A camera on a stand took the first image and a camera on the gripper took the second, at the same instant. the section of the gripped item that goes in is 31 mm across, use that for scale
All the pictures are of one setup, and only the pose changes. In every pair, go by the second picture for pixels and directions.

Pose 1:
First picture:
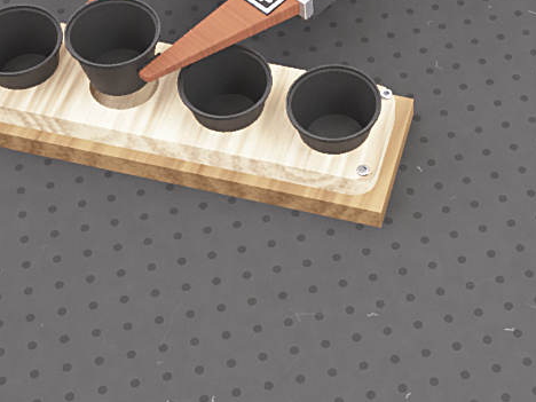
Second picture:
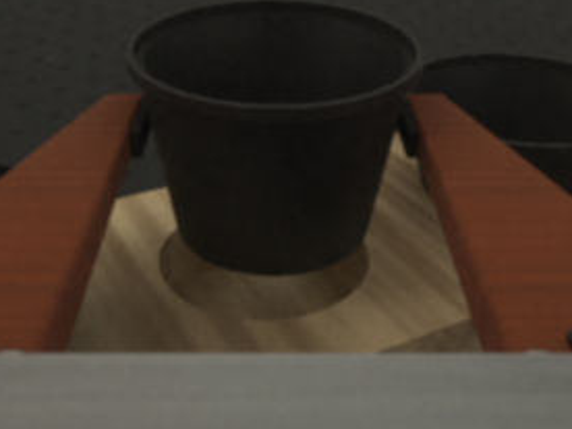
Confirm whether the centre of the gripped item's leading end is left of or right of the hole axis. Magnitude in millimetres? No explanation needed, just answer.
Right, 1.4 mm
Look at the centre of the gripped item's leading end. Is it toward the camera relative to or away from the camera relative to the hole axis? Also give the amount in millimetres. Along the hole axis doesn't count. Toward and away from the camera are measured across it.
Toward, 0.2 mm
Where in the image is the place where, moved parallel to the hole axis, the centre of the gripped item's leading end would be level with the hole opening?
(272, 255)
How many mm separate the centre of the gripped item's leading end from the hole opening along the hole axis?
6.7 mm

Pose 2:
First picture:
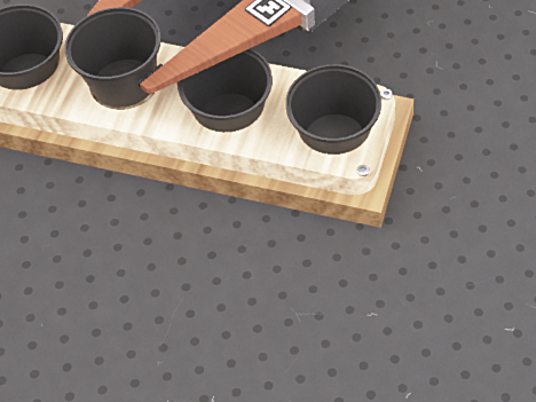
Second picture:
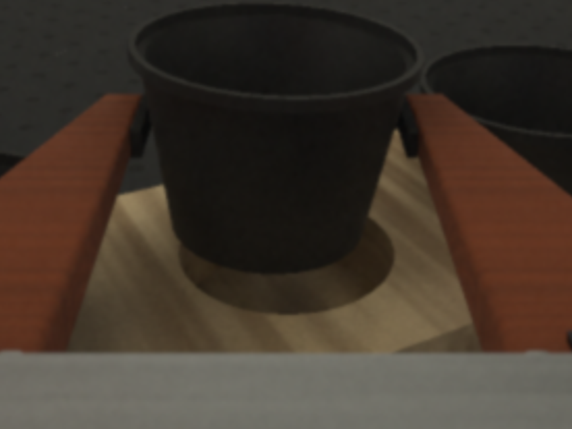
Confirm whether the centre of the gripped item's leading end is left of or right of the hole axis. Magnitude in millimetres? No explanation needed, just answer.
Left, 3.1 mm
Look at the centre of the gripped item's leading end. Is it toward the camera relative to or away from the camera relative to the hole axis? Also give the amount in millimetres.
Away, 2.0 mm
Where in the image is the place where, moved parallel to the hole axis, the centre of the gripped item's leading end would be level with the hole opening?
(267, 241)
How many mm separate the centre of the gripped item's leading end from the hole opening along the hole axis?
3.9 mm

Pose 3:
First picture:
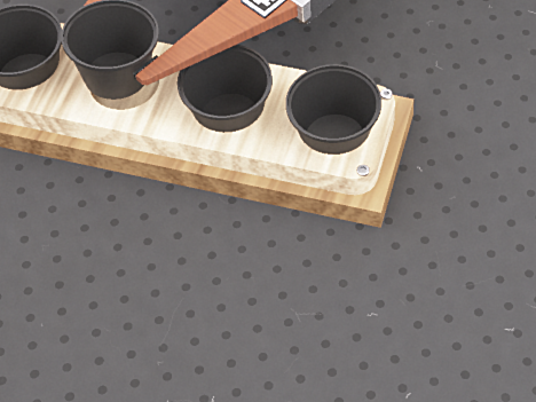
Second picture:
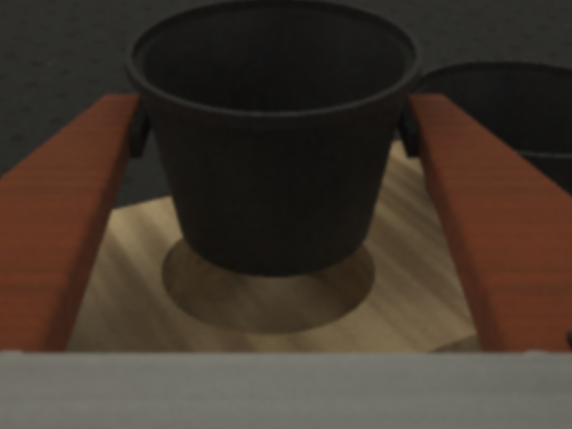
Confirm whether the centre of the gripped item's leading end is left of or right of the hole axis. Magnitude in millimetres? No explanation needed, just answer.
Right, 1.1 mm
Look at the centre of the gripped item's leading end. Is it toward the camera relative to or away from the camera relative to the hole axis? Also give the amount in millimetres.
Away, 2.9 mm
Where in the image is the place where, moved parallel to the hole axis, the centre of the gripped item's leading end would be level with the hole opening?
(274, 256)
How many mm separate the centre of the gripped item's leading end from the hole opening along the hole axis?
7.2 mm

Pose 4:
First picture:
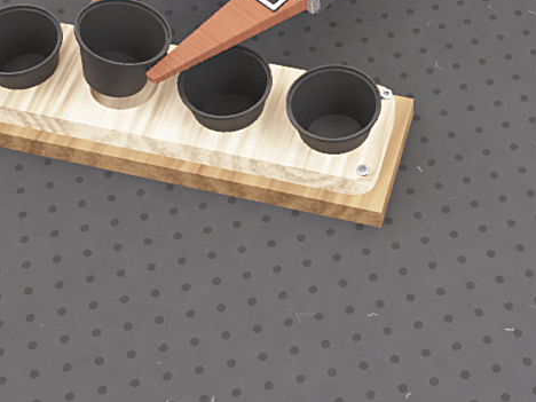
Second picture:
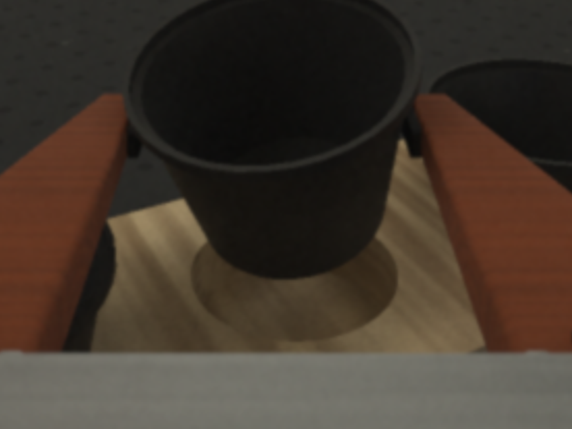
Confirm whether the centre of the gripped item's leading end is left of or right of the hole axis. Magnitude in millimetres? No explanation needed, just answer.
Left, 0.3 mm
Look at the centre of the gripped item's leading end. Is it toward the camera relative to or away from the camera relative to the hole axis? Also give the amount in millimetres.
Away, 4.0 mm
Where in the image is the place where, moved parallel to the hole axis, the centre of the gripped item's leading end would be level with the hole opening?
(292, 255)
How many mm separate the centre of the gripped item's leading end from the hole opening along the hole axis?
10.1 mm

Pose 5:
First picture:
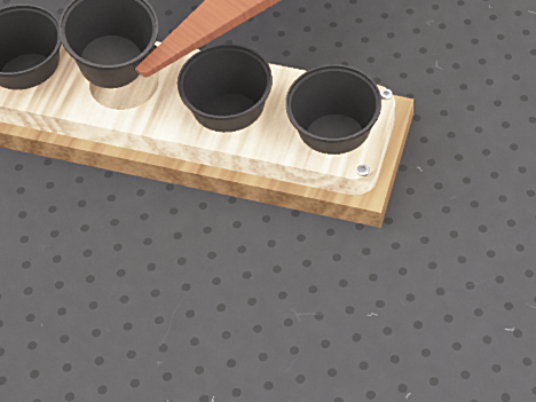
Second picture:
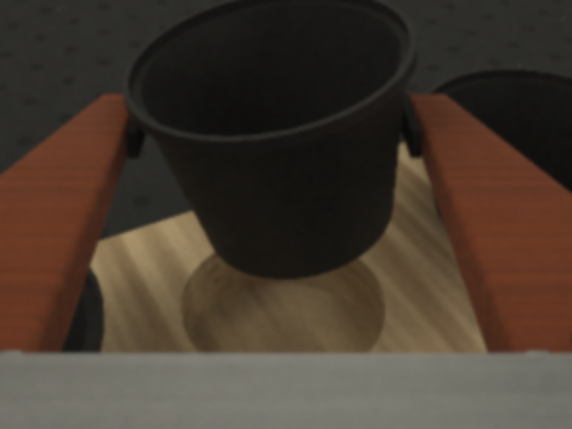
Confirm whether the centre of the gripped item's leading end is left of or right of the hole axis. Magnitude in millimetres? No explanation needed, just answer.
Right, 2.6 mm
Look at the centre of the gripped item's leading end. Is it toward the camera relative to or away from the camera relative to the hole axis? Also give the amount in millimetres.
Away, 2.7 mm
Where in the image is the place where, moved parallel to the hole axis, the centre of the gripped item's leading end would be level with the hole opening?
(298, 289)
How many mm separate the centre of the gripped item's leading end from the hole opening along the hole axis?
16.5 mm

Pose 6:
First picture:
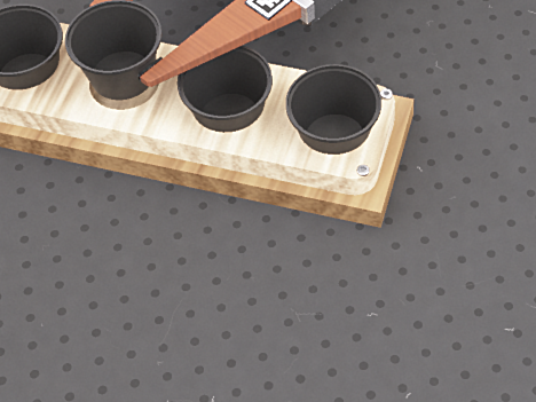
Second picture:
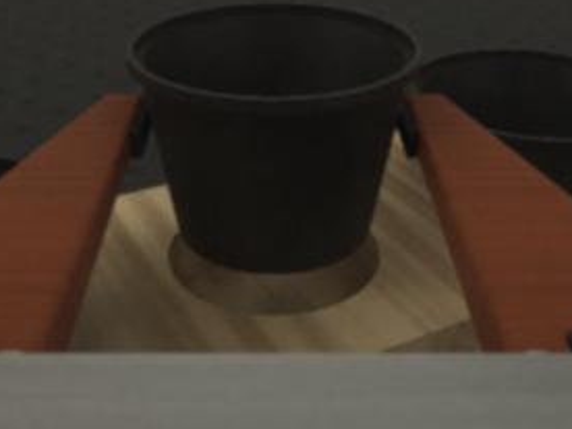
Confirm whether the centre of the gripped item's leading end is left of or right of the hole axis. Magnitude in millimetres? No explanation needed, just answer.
0.0 mm
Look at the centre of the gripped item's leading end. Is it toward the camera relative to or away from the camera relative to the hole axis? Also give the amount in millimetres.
0.0 mm
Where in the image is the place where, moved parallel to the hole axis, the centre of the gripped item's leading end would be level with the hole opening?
(274, 249)
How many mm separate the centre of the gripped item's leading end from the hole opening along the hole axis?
5.5 mm
